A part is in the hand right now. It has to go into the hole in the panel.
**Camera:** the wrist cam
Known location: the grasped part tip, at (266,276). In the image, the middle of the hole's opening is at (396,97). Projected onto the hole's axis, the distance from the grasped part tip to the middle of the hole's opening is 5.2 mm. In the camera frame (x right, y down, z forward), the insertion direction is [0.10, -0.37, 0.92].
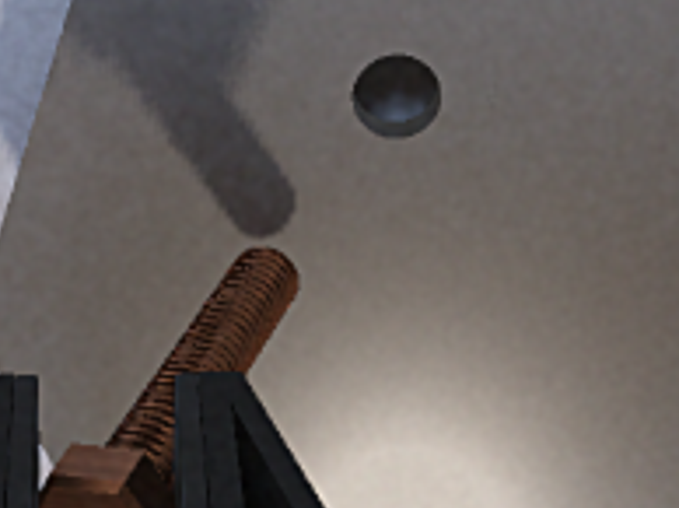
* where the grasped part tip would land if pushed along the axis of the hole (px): (268,248)

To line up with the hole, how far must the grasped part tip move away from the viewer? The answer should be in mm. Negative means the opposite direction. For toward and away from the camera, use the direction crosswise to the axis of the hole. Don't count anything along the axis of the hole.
-11

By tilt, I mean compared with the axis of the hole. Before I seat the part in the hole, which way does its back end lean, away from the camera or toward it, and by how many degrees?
Away from the camera, by 5 degrees.

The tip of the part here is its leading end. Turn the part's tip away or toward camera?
away
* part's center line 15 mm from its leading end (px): (195,383)

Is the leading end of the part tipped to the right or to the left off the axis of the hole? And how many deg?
16° right

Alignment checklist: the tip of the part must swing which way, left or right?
left
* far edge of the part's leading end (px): (268,307)
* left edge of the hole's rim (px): (352,97)
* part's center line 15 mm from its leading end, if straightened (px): (260,368)
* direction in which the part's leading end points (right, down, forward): [0.36, -0.44, 0.82]
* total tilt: 17°
